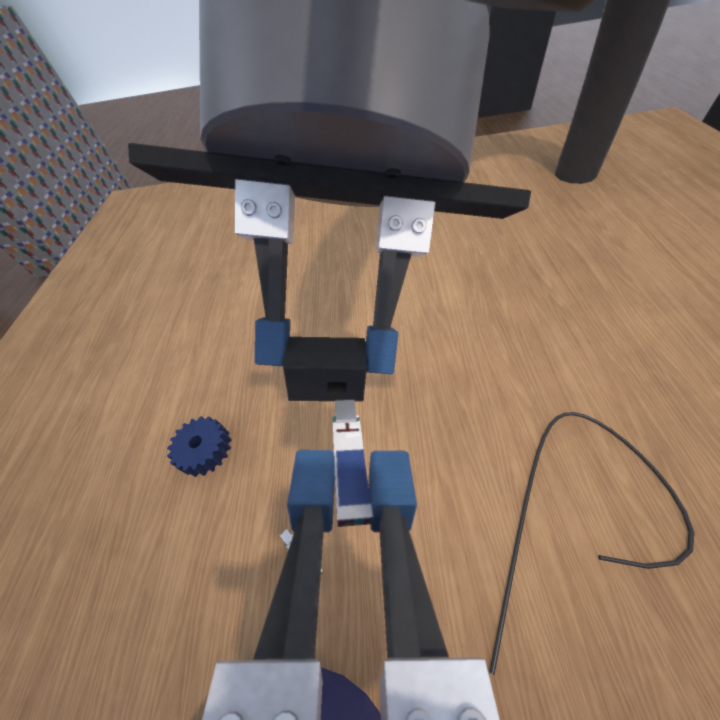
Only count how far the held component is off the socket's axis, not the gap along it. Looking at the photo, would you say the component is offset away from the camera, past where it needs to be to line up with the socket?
No
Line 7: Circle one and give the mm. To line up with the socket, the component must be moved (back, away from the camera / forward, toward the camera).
Back, away from the camera, 2.1 mm
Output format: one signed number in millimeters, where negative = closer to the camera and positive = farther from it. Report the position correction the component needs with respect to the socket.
2.1
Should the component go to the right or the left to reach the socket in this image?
The left
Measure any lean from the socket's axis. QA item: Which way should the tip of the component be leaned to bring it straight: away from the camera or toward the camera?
The tip should be leaned 9.1° toward the camera.
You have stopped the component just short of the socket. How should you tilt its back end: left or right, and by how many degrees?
Left, 3.5°
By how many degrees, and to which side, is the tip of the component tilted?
3.5° to the left
